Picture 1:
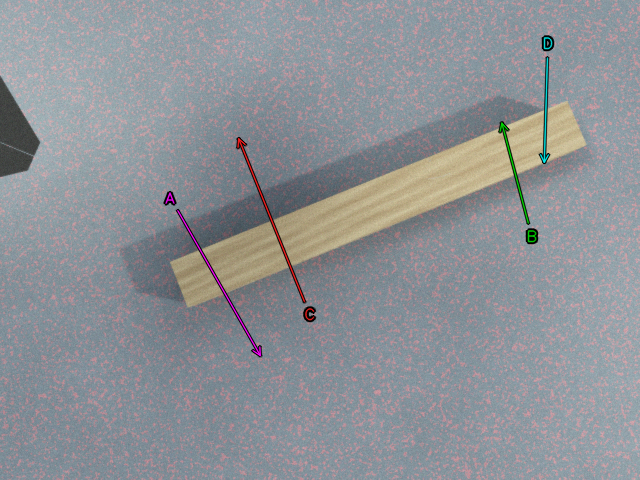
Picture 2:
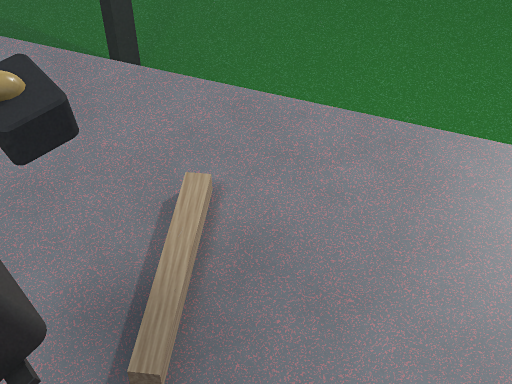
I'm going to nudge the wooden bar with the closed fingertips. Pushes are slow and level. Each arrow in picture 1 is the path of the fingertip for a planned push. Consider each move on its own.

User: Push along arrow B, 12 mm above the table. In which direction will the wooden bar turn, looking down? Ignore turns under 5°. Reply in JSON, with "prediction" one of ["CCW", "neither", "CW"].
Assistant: {"prediction": "CCW"}

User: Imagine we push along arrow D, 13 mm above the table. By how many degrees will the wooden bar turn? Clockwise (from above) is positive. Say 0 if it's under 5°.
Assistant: 13

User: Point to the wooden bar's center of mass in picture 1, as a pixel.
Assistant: (377, 205)
